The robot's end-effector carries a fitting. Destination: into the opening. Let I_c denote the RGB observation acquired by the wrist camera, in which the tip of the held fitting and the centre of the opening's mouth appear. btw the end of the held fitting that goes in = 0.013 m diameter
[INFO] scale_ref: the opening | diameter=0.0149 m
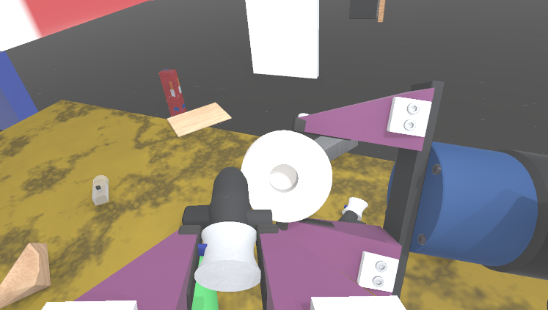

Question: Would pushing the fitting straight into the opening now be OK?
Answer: Not yet. Tilt the fitting's back end 3° left and 12° up in the image, pivoting on its leading end. Shift the fitting 26 mm right and 2 mm down in the image. Then slide it straight in.

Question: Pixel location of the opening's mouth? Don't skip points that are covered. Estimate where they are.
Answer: (283, 178)

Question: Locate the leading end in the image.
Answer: (230, 179)

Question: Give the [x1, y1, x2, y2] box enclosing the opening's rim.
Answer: [269, 163, 298, 192]

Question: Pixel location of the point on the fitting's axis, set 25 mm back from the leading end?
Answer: (230, 205)

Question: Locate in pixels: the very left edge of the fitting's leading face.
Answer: (217, 179)

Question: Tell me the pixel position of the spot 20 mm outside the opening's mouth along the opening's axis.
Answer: (287, 187)

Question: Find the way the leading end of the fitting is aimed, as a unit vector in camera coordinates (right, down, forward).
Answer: [-0.03, -0.29, 0.96]

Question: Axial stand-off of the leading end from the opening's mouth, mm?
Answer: Can't tell exactly when looking along the axis: roughly 4 to 21 mm. A look from the side would help.

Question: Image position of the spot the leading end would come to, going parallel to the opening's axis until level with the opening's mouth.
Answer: (232, 174)
